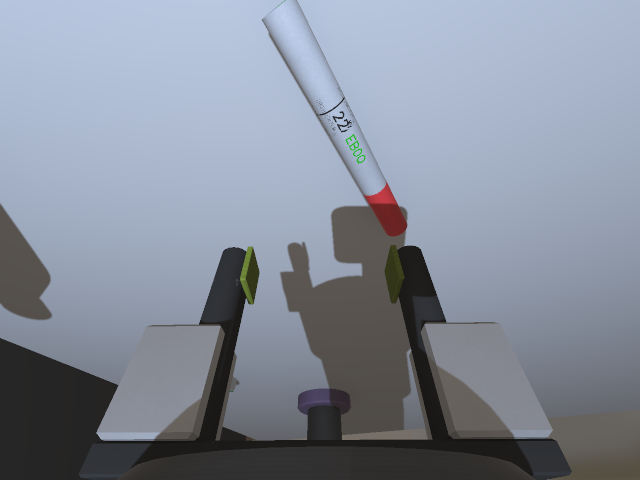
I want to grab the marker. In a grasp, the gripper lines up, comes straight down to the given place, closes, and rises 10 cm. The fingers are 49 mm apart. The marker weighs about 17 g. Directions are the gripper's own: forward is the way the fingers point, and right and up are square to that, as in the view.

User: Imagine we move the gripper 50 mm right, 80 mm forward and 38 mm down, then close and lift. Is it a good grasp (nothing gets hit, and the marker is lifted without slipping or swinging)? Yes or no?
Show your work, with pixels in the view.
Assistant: Open fingertips: (358, 206) and (431, 206)
Their height above the table: 6 mm
Way in: clear.
The fingers overlap it by 11 mm from their tips.
Width at the pads: 27 mm
Once gripped, the pads press on it head-on.
Weight: about 17 g
Center of mass: (353, 147), 51 mm horizontally from the middle of where it's gripped
The pads can hold that.
Answer: Yes
